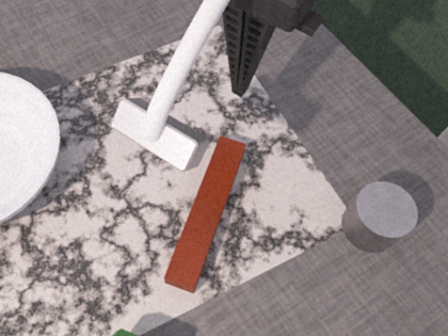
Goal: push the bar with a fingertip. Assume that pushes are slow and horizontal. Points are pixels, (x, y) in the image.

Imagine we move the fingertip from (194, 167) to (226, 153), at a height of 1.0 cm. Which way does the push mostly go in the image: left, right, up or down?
right

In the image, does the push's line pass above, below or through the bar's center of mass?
Above it

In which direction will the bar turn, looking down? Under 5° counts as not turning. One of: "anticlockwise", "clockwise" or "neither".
clockwise
